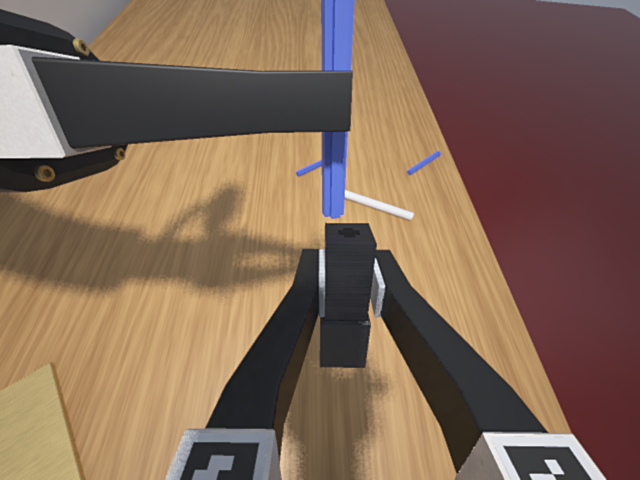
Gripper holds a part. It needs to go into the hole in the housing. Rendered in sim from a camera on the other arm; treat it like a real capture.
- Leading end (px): (332, 214)
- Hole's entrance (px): (348, 232)
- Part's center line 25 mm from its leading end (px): (334, 153)
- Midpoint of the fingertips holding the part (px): (347, 102)
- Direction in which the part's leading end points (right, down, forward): [0.01, 0.84, 0.55]
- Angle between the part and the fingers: 90°
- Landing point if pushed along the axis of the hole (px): (332, 225)

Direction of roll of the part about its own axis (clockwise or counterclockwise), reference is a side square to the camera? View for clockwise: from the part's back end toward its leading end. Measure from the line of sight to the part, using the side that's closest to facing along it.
Counterclockwise

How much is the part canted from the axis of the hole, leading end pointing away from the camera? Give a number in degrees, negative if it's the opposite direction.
6

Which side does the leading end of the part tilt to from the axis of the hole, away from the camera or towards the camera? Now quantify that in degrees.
6° away

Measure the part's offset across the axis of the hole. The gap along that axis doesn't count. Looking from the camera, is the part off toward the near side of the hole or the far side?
Far side

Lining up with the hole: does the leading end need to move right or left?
Right

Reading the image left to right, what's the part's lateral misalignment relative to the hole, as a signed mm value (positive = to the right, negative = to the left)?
-7 mm

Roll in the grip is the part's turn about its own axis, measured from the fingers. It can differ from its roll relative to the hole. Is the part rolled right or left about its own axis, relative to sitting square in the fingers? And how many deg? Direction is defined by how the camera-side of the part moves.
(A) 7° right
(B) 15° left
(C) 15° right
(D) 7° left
C

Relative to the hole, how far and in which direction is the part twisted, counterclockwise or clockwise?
It's twisted 15° counterclockwise.
